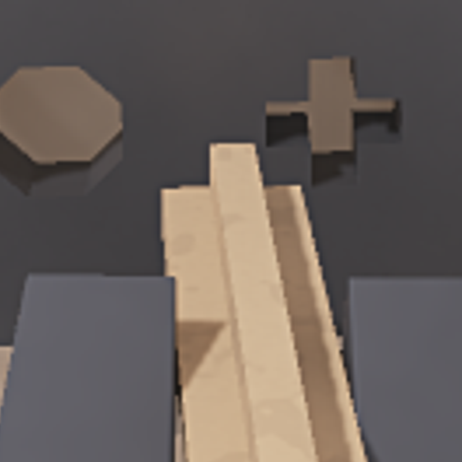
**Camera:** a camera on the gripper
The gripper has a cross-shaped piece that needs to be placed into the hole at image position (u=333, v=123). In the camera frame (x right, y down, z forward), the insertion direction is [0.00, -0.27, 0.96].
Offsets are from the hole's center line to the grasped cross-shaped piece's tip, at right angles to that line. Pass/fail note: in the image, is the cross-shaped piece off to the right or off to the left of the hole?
Off to the left
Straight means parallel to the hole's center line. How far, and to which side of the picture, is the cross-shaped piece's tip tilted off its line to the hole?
3.3° to the left
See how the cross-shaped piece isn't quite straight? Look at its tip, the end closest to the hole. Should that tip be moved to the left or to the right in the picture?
Right
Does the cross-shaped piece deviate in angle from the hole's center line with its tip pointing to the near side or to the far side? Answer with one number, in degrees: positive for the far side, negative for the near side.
-4.8
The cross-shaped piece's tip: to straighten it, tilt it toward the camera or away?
Away, by 4.8°.
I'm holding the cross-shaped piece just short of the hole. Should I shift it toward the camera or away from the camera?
I should shift it toward the camera.
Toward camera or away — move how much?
2.1 mm toward the camera.
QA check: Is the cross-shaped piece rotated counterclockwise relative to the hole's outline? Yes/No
No
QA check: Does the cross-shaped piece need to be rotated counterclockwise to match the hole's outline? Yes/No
Yes
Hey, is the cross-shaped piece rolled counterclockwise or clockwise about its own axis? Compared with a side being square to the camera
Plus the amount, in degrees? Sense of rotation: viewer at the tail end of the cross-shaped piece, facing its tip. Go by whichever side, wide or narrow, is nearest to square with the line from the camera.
Clockwise, 9.2 degrees
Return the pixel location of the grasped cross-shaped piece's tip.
[230, 202]
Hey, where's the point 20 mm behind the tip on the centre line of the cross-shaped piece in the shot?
[254, 349]
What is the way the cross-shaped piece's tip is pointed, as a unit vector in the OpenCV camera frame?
[-0.07, -0.35, 0.94]
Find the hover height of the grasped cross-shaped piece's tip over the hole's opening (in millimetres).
8.6 mm
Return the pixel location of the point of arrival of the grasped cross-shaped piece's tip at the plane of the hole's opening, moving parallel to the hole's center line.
[229, 158]
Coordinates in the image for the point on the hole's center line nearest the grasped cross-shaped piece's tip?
[340, 165]
